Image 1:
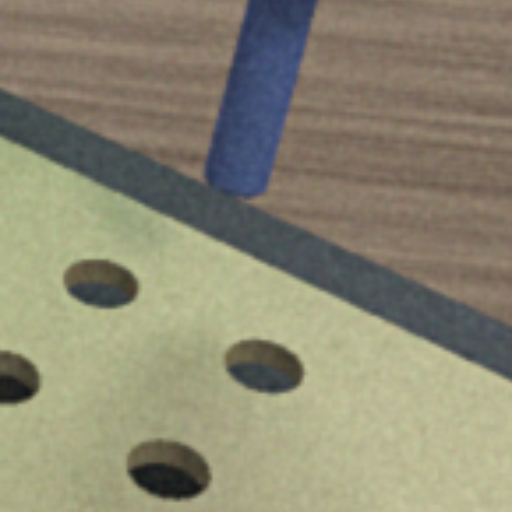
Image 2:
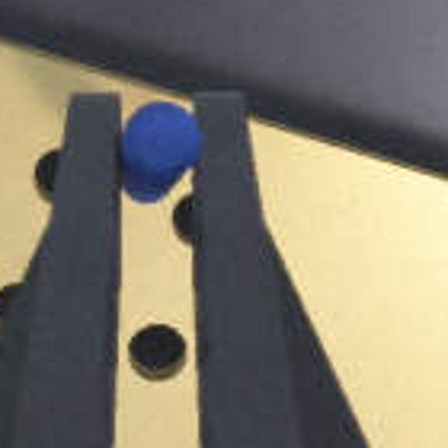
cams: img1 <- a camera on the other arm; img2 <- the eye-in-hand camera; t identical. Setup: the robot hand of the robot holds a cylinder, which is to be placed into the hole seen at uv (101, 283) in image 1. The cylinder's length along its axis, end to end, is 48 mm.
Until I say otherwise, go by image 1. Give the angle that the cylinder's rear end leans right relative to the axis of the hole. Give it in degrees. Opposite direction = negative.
3
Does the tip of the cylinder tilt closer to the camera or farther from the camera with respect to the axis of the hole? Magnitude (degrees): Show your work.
If it were straight, the cylinder would be seen about 53° from end-on
It's seen about 76° from end-on
Its rear end leans 76 - 53 = 23° farther from the camera, so its tip points closer to the camera
Answer: 23 degrees closer
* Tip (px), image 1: (232, 191)
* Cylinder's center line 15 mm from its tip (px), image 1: (269, 51)
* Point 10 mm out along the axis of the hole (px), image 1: (113, 210)
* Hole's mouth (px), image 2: (63, 177)
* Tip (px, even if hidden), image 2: (146, 176)
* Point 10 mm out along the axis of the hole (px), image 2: (57, 206)
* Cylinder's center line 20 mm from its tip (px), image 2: (151, 164)
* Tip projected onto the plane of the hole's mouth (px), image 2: (146, 142)
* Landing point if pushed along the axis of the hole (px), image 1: (212, 283)
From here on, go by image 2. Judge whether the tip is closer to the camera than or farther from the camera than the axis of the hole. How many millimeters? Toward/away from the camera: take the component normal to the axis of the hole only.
5.6 mm closer
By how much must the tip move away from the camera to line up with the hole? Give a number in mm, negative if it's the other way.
5.6
